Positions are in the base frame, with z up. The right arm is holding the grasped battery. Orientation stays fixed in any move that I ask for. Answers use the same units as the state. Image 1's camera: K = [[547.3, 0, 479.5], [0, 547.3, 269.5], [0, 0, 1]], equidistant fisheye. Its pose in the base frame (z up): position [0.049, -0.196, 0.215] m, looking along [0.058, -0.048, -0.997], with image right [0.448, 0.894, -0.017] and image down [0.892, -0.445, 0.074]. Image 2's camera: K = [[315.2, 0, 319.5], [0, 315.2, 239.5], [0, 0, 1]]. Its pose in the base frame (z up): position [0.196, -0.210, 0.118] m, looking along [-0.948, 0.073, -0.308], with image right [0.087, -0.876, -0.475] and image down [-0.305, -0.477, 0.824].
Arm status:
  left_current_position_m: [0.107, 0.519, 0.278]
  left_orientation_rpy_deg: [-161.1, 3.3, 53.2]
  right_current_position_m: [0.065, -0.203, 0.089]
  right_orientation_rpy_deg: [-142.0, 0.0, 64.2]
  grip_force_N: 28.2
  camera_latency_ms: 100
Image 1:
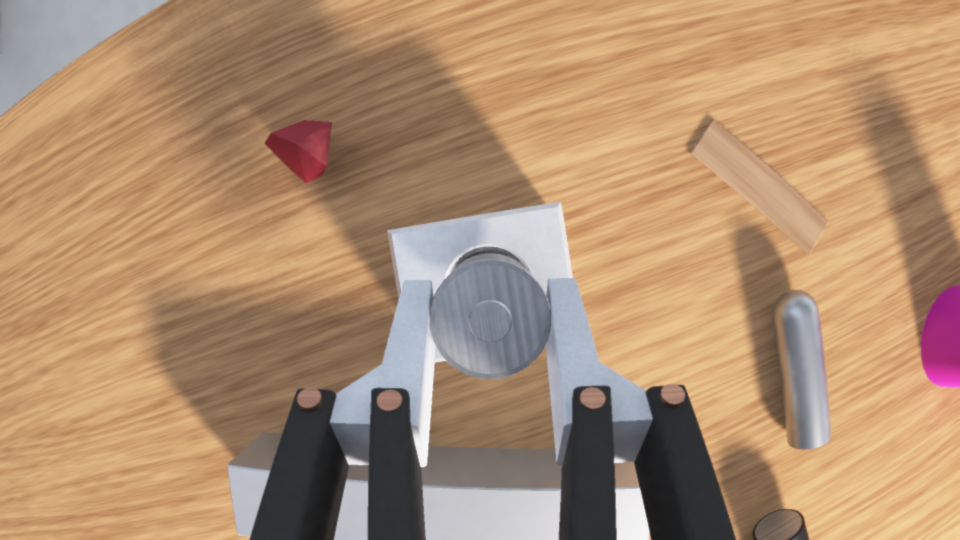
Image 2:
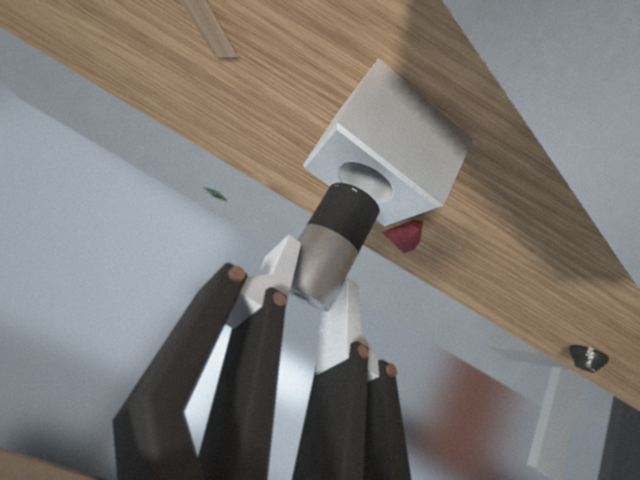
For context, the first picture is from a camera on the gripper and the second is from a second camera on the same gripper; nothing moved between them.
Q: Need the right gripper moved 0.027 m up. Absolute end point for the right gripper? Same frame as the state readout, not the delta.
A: [0.065, -0.203, 0.116]
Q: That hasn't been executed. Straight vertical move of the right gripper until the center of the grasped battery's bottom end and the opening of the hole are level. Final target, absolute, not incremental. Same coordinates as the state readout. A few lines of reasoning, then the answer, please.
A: Now at [0.065, -0.203, 0.089]
Move by [0.000, 0.000, -0.010]
x: 0.065 + 0.000 = 0.065
y: -0.203 + 0.000 = -0.203
z: 0.089 - 0.010 = 0.079
So: [0.065, -0.203, 0.079]
